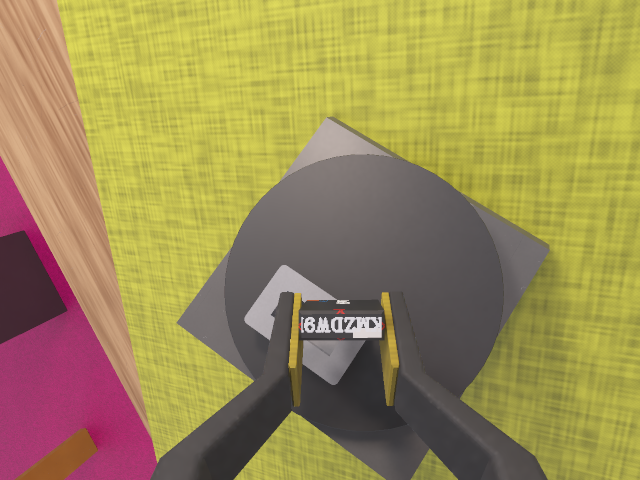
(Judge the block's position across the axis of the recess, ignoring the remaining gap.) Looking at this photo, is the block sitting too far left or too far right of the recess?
It's sitting too far right.

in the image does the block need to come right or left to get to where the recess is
left

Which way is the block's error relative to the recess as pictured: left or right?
Right

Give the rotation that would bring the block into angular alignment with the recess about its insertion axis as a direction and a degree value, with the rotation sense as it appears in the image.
clockwise 34 deg

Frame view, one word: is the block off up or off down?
up

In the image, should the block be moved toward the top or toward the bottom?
Bottom

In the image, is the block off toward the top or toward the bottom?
Top

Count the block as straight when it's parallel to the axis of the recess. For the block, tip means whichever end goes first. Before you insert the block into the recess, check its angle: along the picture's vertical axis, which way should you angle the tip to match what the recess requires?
Down
